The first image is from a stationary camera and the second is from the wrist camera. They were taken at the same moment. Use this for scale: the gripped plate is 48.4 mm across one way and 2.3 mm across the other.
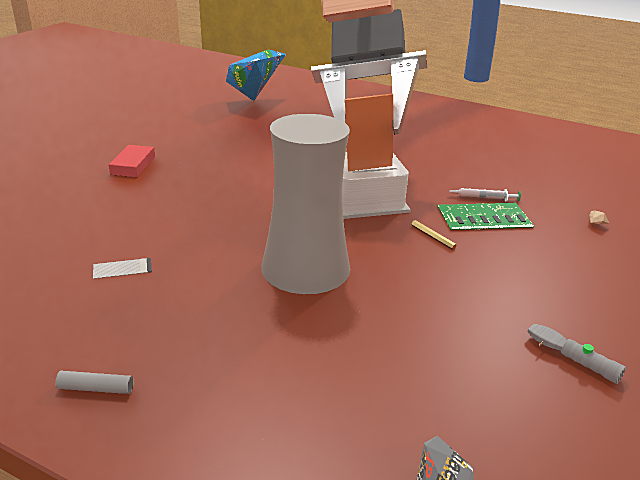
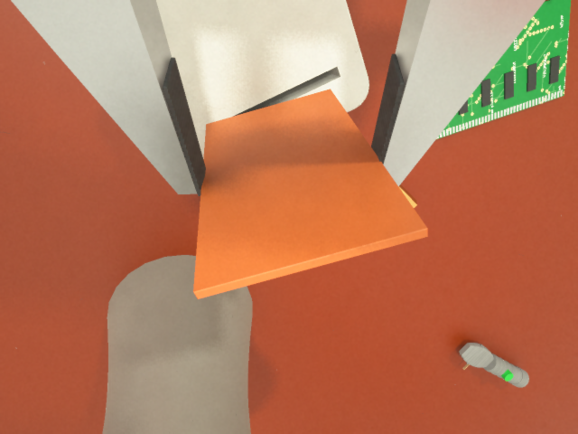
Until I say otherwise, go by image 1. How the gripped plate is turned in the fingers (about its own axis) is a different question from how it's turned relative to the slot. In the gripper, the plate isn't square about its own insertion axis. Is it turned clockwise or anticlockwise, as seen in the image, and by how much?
anticlockwise, 12°
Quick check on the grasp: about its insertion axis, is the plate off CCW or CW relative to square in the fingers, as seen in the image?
CCW
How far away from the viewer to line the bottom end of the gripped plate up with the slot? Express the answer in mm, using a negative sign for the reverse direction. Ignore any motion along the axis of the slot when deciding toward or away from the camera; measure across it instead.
3
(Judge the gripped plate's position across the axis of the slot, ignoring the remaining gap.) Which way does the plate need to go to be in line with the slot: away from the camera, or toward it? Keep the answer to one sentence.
It needs to go away from the camera.
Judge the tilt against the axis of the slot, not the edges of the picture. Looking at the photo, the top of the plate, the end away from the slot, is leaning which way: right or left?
left
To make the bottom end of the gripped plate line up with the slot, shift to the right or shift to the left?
Right
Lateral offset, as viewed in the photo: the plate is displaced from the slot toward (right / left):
Left
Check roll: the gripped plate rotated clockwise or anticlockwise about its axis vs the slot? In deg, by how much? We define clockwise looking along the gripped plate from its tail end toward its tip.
Clockwise, 7°
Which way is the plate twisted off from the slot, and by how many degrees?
Clockwise, 7°
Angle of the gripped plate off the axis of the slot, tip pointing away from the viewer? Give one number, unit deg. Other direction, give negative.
10
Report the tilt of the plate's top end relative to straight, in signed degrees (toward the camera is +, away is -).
+10°
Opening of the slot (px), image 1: [374, 170]
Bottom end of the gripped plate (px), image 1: [370, 168]
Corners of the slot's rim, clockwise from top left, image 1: [352, 171], [396, 167], [397, 169], [353, 172]
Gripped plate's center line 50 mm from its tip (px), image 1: [369, 128]
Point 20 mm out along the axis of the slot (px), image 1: [376, 153]
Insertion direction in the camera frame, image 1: [-0.04, 0.85, 0.53]
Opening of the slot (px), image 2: [280, 99]
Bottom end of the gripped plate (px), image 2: [268, 109]
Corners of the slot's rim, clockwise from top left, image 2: [218, 123], [337, 66], [340, 76], [223, 132]
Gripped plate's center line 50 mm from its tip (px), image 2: [286, 175]
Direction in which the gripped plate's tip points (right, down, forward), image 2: [-0.14, -0.58, 0.80]
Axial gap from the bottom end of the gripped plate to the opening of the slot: 3 mm
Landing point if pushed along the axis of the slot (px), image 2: [267, 107]
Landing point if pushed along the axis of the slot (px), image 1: [369, 170]
